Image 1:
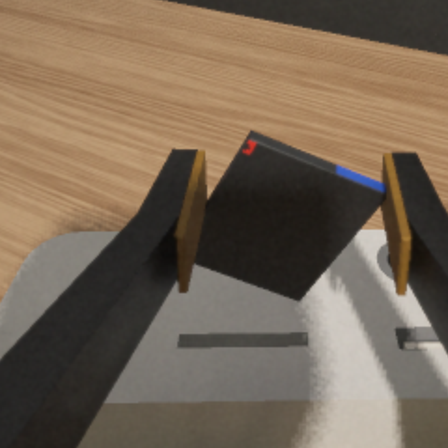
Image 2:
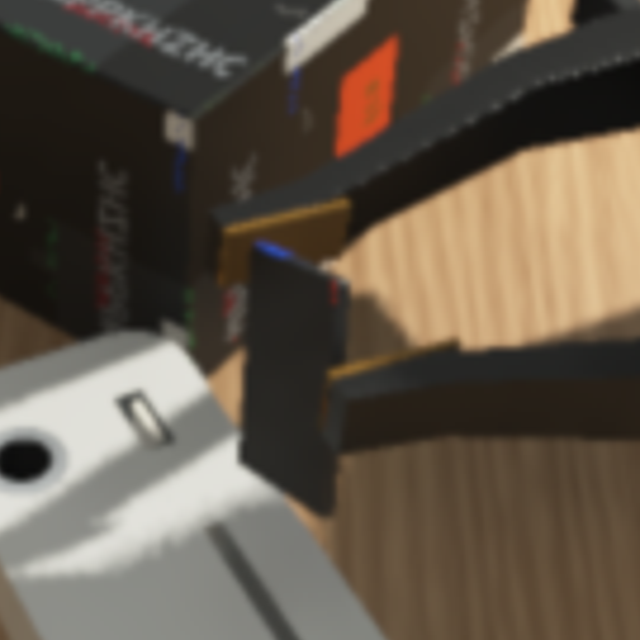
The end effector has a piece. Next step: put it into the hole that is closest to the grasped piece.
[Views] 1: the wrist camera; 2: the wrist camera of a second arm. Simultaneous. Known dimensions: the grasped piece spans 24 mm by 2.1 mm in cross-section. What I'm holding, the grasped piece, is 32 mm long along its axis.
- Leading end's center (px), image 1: (239, 275)
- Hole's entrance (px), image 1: (243, 340)
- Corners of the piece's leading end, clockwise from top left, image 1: (177, 247), (299, 291), (298, 302), (175, 258)
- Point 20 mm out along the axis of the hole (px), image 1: (242, 252)
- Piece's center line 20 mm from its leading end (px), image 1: (287, 208)
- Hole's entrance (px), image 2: (252, 585)
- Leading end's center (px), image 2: (283, 490)
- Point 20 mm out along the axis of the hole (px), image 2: (258, 489)
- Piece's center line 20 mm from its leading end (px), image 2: (293, 348)
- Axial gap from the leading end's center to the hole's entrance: 18.4 mm
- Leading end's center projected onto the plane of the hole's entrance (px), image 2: (276, 578)
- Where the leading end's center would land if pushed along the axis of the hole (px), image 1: (240, 357)
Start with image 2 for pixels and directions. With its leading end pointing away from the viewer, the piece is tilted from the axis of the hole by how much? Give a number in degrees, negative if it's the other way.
-29
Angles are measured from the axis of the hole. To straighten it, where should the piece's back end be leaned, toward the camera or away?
It should be leaned toward the camera.
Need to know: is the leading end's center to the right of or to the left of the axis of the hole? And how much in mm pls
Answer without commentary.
3.4 mm right
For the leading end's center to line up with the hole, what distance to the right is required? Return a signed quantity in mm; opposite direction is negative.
-3.4
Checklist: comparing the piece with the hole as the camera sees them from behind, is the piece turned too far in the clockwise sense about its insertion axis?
Yes
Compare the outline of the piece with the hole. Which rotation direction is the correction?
Counterclockwise
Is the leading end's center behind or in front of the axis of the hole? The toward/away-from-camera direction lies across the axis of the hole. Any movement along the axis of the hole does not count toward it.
Behind
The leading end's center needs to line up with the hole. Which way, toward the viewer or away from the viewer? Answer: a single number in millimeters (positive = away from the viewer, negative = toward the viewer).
-1.6
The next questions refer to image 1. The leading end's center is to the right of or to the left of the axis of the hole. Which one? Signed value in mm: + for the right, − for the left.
-0.7
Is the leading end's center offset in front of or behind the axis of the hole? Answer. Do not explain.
In front
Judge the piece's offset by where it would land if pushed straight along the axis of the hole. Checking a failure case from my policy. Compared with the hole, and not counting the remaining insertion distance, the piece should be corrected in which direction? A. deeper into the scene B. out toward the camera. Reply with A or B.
A
